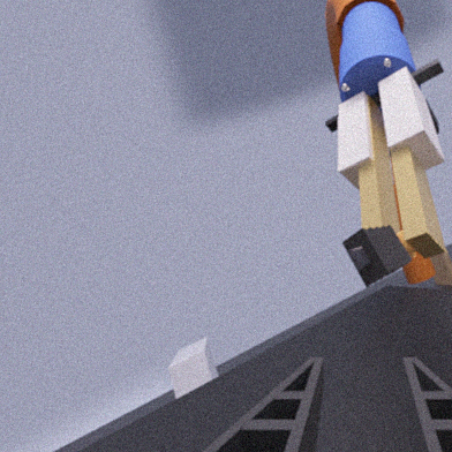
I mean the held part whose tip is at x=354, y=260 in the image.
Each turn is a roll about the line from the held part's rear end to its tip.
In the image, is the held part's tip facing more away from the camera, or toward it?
toward
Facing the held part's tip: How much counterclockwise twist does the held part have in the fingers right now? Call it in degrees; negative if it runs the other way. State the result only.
13.0
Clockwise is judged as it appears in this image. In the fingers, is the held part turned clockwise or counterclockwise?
counterclockwise
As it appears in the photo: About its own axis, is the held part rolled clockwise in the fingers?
no
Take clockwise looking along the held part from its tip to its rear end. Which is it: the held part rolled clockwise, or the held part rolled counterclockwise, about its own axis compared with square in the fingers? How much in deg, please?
13.0° counterclockwise
